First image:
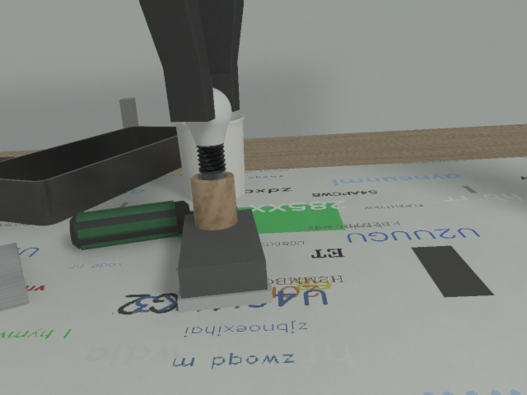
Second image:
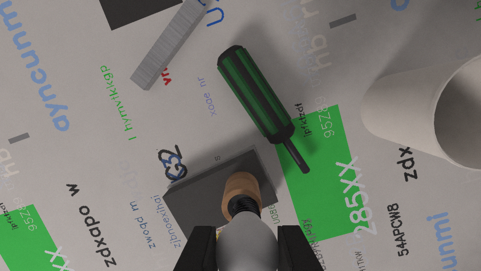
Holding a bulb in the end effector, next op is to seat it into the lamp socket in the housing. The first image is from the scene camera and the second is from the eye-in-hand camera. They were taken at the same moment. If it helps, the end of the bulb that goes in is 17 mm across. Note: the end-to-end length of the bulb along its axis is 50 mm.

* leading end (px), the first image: (212, 170)
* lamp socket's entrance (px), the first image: (212, 176)
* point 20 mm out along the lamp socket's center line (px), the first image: (209, 143)
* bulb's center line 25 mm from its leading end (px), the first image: (208, 129)
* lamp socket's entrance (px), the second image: (241, 207)
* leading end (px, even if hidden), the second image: (246, 208)
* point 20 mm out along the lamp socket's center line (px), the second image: (241, 227)
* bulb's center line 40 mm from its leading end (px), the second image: (247, 258)
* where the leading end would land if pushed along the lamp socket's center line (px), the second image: (246, 206)
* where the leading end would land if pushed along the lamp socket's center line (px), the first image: (213, 175)

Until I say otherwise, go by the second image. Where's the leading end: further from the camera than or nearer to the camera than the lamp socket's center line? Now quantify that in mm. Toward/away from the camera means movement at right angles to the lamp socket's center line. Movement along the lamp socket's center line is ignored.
nearer, 0.7 mm

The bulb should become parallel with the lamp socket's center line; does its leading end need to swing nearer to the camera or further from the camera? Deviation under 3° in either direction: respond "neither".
neither

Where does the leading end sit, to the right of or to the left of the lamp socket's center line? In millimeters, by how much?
right, 2.7 mm

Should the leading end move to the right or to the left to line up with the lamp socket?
left
